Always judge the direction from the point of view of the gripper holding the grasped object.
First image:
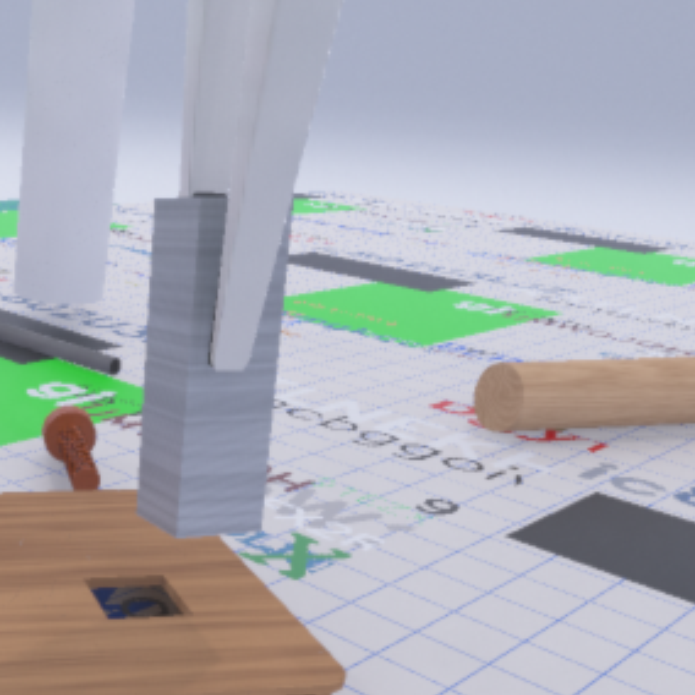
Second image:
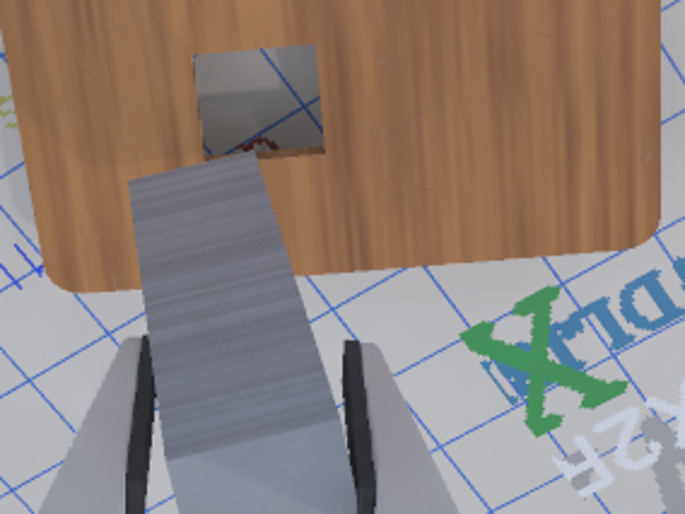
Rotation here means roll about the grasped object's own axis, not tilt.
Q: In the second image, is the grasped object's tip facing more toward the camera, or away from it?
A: Away
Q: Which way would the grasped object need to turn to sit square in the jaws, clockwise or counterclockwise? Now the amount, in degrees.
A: 12° clockwise
